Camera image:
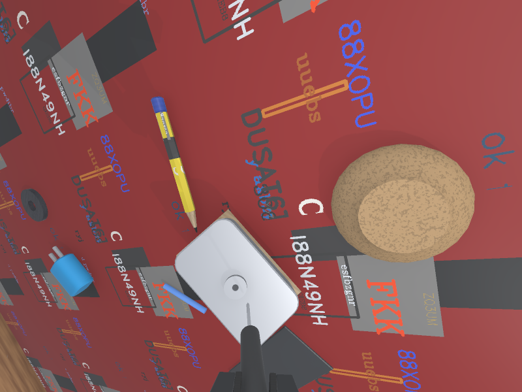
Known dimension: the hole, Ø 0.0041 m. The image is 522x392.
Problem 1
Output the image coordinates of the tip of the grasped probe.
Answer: (247, 302)

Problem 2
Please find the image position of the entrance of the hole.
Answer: (235, 287)

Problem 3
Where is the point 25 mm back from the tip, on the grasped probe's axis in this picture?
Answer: (249, 324)

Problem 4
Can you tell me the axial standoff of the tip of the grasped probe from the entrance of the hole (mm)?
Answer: 4 mm

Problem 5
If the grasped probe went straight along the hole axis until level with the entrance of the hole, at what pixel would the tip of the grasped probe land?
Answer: (247, 300)

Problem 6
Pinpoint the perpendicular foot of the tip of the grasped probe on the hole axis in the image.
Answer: (234, 289)

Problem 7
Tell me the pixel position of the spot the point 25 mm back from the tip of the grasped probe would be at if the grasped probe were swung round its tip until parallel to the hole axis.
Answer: (247, 320)

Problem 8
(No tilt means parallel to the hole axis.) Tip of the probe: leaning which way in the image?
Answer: Left

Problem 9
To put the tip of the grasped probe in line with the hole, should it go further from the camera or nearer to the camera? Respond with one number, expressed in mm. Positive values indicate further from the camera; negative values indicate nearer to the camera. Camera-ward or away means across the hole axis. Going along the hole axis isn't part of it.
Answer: -7

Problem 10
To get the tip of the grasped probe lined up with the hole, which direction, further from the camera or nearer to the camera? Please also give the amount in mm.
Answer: nearer, 7 mm

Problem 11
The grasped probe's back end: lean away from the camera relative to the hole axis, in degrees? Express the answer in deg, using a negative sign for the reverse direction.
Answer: 5

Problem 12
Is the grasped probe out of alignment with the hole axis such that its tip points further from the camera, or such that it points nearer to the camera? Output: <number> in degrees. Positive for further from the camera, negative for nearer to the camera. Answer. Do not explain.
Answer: -5
